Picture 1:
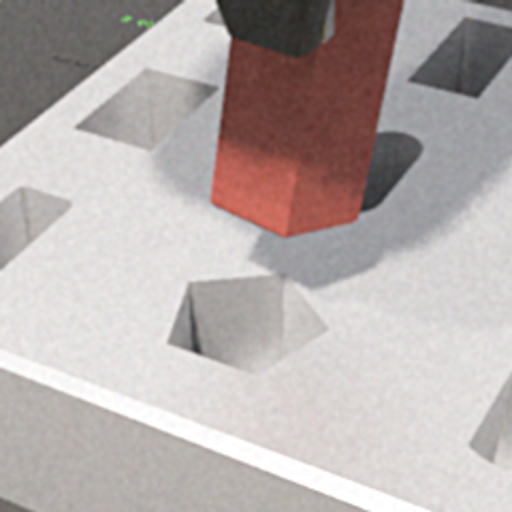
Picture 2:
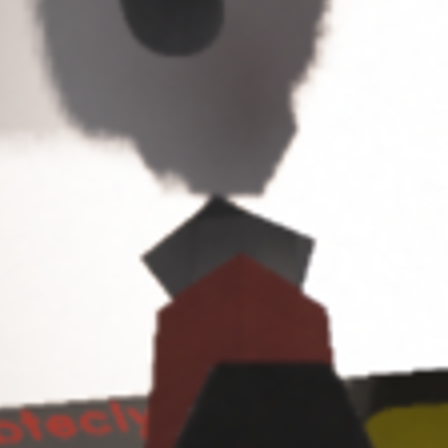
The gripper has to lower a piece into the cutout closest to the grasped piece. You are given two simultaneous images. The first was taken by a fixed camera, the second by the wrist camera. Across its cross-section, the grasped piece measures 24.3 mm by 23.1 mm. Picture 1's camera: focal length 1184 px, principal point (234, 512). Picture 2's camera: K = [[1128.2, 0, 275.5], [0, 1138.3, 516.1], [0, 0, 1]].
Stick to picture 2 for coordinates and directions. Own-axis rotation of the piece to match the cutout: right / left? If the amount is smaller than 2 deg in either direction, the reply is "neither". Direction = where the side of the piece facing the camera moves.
Left
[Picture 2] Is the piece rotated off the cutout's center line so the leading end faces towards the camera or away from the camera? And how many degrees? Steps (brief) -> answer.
If it were straight, the piece would be seen about 47° from end-on
It's seen about 35° from end-on
Its rear end leans 47 - 35 = 12° towards the camera, so its leading end points away from the camera
So: 12 deg away
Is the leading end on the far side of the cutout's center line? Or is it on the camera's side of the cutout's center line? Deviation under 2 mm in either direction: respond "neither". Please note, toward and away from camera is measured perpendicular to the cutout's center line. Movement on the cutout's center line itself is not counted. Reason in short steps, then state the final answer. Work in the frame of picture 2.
Picture 2: leading end at (243, 328), cutout at (232, 270)
Picture 1: leading end at (282, 205), cutout at (245, 319)
Let g be the gap along the axis, d the offset away from picture 2's camera, and s the offset to the right in picture 2
s ≈ 1.8 mm
In picture 2 it looks 8.0 mm out along the axis: 0.69 g + 0.72 d - 0.01 s = 8.0
In picture 1 it looks 18.6 mm out along the axis: 0.78 g - 0.48 d - 0.4 s = 18.6
Solving: g = 19.9 mm, d = -7.9 mm
So: Camera's side
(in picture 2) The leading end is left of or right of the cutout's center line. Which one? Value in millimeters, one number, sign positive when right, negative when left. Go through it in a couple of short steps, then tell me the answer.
Leading end at (243, 328), cutout at (232, 270)
Gap along the axis ≈ 19.8 mm
Pushed straight in, it lands at (244, 231)
Its miss has a component of 11.7 px right
Scale that way ≈ 6.48 px/mm
Offset = 11.7 / 6.48 = 1.8 mm
So: 1.8
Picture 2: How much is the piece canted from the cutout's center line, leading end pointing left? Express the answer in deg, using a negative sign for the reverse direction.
1
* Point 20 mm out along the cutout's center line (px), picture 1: (244, 222)
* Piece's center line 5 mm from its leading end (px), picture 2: (243, 349)
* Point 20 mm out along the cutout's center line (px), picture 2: (229, 366)
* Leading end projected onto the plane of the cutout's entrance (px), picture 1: (280, 301)
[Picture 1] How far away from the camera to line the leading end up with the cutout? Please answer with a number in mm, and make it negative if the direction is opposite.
-5.1
